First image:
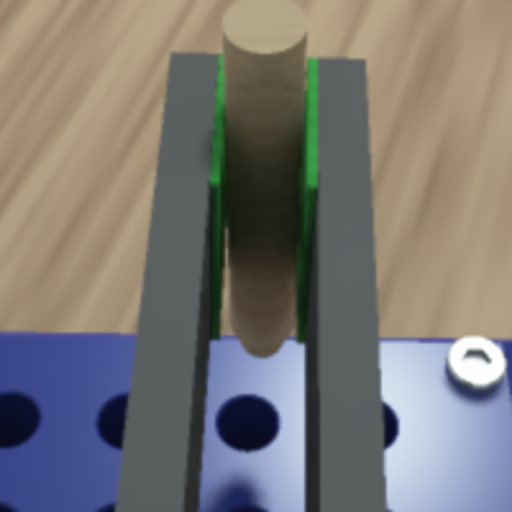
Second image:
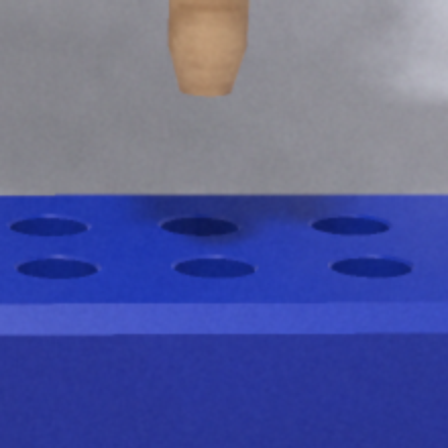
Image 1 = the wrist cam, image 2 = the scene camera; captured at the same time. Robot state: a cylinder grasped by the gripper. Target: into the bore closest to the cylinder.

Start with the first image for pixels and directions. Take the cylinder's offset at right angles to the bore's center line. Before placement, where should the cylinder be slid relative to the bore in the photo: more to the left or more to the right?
It should be slid more to the left.
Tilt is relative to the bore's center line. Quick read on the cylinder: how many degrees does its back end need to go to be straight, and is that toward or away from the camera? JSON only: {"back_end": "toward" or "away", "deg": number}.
{"back_end": "away", "deg": 2}
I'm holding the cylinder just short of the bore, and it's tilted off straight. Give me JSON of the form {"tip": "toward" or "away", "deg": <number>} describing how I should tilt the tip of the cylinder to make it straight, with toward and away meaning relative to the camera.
{"tip": "toward", "deg": 2}
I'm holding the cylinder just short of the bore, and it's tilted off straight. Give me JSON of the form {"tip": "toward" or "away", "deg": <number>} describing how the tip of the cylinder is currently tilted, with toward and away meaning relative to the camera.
{"tip": "away", "deg": 2}
